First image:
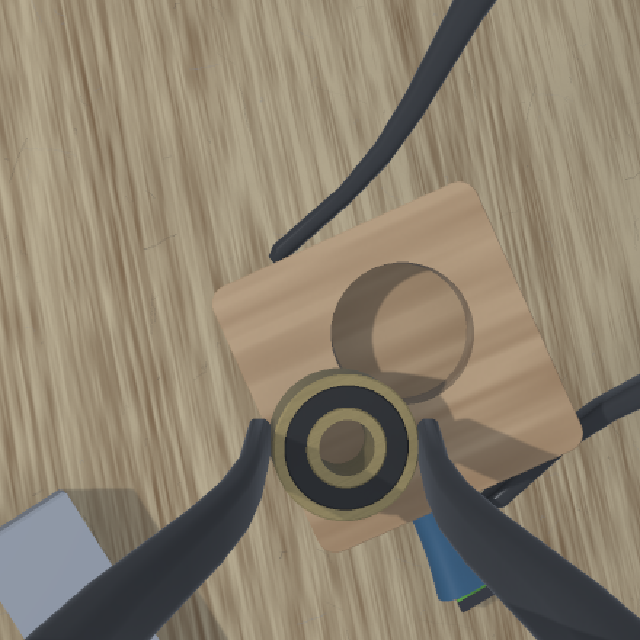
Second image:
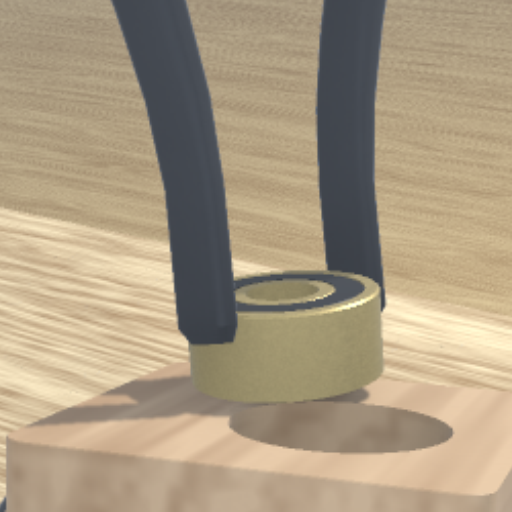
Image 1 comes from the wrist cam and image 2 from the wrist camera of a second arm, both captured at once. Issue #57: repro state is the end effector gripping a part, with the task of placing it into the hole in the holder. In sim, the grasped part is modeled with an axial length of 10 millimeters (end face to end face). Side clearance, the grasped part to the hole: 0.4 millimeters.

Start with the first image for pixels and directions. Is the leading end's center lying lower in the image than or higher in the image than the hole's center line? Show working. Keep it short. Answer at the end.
Leading end at [338, 437], hole at [402, 333]
Gap along the axis ≈ 1.9 mm
Pushed straight in, it lands at [338, 435]
Its miss has a component of 102.1 px toward the bottom of the picture
Scale that way ≈ 5.8 px/mm
Offset = 102.1 / 5.8 = 17.6 mm
=> lower
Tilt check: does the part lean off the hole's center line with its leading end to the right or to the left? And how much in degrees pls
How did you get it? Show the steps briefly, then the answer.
Leading end at [338, 437]
10 mm back along its center line: [346, 447]
If it were straight, that would be at [337, 447]
The difference has a component of 9.1 px to the right
At about 6.26 px/mm, that's 9.1 / 6.26 = 1.5 mm
Its tail end leans asin(1.5 / 10) = 9° that way, so its leading end points to the left
=> left, 9 degrees
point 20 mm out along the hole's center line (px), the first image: [410, 340]
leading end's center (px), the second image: [287, 372]
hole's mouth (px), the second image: [340, 425]
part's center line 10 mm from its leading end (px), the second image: [282, 293]
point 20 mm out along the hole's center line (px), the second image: [348, 243]
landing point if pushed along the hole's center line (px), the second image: [287, 387]
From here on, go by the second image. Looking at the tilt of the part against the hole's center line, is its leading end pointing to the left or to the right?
right
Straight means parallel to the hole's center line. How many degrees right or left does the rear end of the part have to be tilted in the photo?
6° right.
